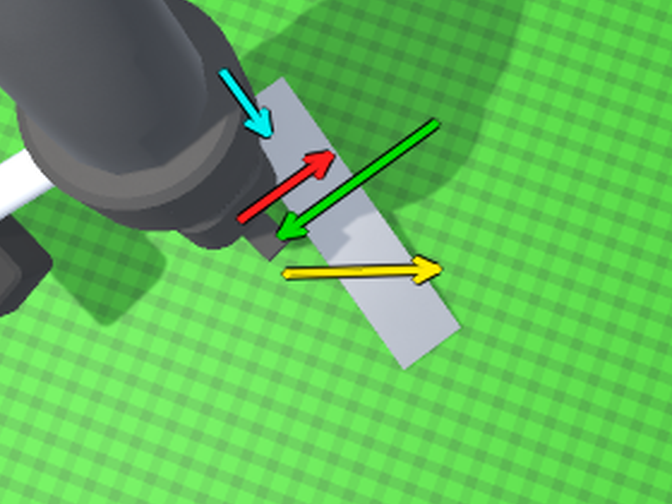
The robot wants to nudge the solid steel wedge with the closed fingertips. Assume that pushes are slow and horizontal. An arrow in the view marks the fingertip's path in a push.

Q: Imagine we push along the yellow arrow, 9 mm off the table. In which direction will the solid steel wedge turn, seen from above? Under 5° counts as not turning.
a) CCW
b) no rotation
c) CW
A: a
